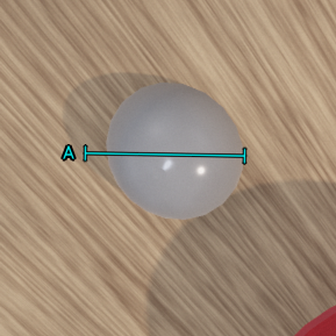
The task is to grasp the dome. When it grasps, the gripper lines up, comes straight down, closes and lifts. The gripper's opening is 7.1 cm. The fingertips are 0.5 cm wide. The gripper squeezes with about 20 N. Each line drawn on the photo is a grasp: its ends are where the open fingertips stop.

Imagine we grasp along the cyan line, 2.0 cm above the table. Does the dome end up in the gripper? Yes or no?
No
